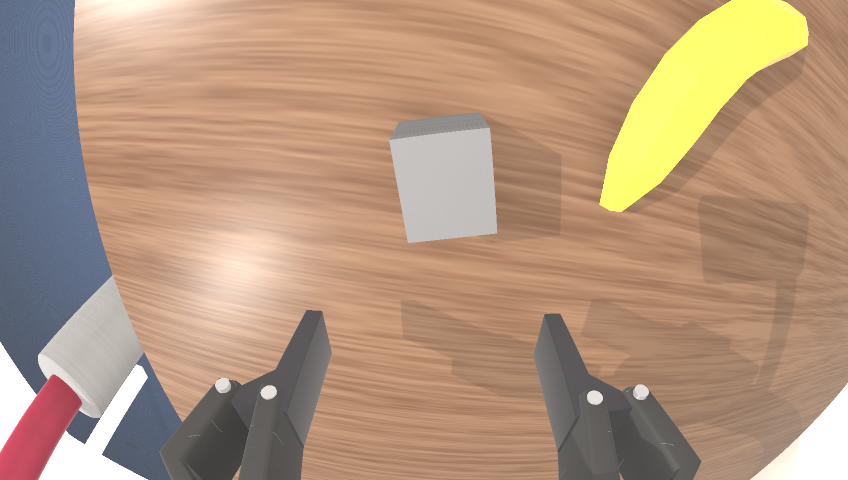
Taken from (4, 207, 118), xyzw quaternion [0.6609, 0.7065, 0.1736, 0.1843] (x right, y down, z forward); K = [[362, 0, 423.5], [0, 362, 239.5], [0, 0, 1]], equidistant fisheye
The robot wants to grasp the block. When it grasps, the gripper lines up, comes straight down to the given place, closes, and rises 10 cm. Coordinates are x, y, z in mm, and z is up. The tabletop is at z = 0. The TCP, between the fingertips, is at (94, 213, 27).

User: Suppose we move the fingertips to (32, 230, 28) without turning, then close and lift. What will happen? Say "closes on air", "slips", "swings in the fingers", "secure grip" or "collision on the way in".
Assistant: closes on air
